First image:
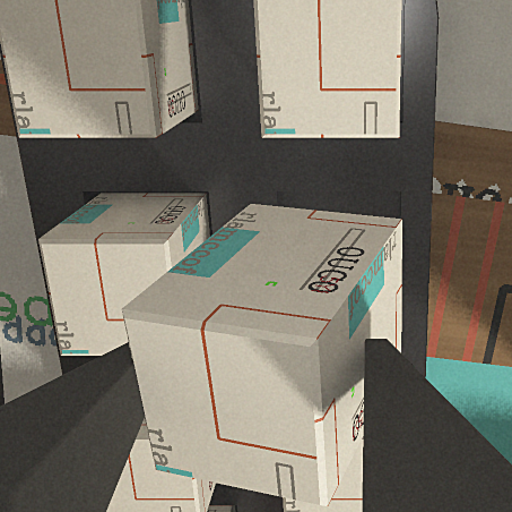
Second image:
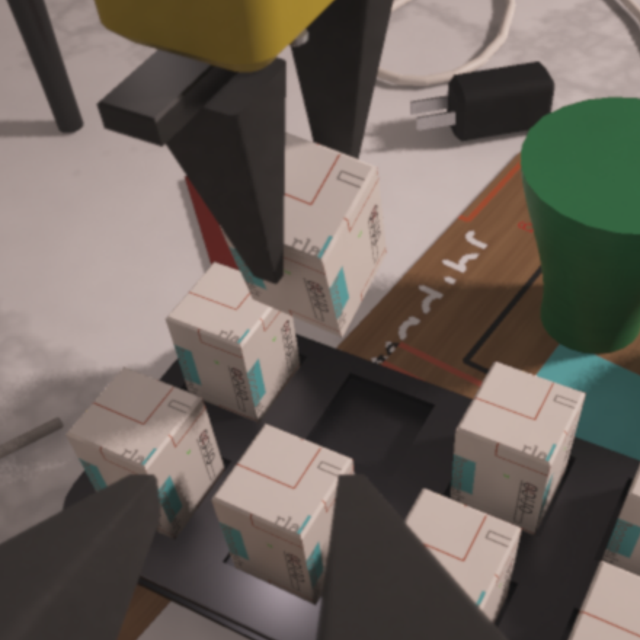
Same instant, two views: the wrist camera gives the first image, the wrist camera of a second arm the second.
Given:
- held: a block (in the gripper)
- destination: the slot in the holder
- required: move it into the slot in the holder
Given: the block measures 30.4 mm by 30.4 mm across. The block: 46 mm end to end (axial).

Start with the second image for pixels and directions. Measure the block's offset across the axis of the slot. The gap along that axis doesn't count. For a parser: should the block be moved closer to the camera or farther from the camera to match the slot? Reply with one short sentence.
It should be moved closer to the camera.

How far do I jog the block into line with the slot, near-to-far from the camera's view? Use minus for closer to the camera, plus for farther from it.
-8 mm

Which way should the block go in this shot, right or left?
It should go right.

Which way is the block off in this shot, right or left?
It's off to the left.

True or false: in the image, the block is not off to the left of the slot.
False

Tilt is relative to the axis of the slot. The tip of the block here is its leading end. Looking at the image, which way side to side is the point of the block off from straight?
Right

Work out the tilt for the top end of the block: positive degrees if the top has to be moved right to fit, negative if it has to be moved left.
+4°

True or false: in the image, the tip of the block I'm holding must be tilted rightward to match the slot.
False

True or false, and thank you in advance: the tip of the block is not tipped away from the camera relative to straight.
False

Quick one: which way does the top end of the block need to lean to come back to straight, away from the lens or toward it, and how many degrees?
Away from the lens, 18°
